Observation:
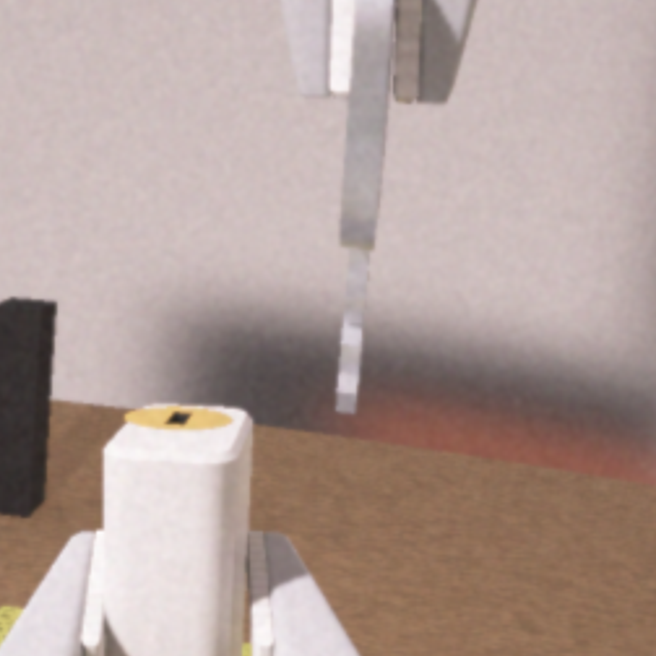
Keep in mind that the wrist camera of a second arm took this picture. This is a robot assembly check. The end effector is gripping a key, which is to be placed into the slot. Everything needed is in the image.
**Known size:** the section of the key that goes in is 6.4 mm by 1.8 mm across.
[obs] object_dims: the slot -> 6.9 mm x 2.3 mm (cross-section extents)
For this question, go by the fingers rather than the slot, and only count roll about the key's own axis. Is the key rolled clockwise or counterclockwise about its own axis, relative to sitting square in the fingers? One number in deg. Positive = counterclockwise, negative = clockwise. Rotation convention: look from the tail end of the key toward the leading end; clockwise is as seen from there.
-2.3
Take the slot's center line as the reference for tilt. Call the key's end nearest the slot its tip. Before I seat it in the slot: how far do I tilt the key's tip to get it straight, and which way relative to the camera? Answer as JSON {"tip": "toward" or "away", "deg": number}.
{"tip": "toward", "deg": 17.1}
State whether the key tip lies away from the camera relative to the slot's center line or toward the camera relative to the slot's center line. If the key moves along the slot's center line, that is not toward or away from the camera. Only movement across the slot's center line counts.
Toward
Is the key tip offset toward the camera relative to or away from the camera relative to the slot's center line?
Toward
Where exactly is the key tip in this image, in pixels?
(346, 408)
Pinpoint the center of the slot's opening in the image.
(179, 418)
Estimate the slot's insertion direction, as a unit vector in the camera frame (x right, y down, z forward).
[-0.03, 0.93, 0.36]
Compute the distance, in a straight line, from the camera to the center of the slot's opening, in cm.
13.1 cm
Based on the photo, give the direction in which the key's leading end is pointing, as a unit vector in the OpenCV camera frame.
[-0.01, 0.79, 0.62]
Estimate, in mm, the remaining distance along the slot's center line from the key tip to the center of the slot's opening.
5.2 mm
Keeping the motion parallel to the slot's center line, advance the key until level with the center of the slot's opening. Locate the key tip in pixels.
(342, 458)
